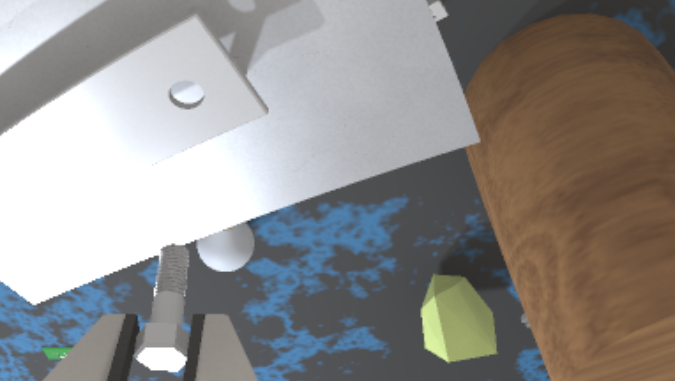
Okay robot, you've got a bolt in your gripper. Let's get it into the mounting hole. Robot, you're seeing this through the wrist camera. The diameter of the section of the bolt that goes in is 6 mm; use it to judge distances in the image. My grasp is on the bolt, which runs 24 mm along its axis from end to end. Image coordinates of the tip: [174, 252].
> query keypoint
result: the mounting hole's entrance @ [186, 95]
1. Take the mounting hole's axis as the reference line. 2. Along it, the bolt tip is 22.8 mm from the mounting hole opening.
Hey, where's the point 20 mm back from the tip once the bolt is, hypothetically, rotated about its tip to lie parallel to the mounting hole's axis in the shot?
[161, 338]
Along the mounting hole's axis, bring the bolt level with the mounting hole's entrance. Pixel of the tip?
[187, 175]
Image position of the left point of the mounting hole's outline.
[168, 92]
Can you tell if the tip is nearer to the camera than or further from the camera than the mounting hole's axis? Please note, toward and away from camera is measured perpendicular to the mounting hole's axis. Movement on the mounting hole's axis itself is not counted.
further
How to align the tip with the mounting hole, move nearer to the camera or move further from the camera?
nearer
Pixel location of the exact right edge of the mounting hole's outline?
[203, 98]
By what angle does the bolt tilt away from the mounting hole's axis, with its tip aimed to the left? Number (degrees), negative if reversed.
2
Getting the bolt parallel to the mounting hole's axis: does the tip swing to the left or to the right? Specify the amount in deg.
right, 2°
